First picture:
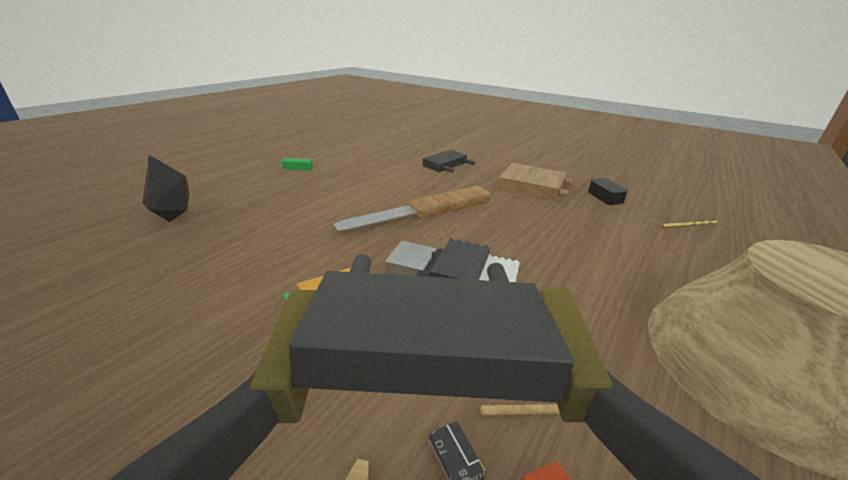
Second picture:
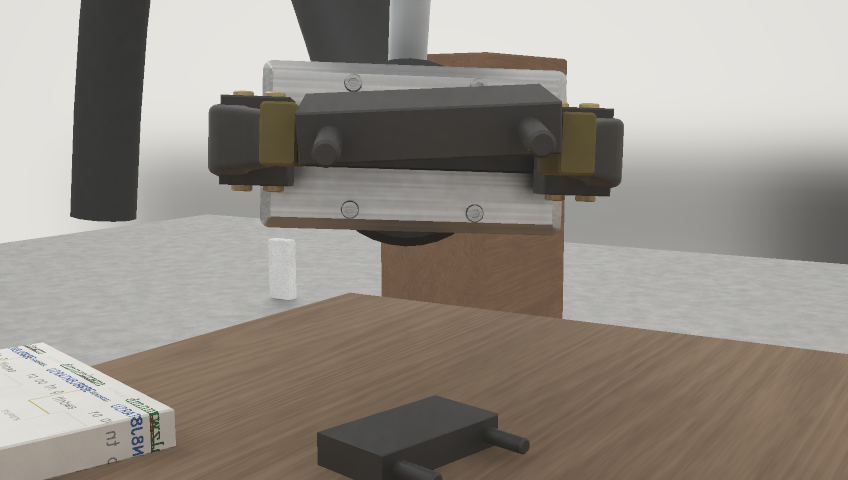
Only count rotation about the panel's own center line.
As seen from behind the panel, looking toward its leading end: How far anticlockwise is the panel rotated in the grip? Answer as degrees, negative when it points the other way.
-4

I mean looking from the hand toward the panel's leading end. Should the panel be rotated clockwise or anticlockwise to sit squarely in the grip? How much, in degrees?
anticlockwise, 4 deg

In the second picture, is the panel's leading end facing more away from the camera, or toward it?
toward
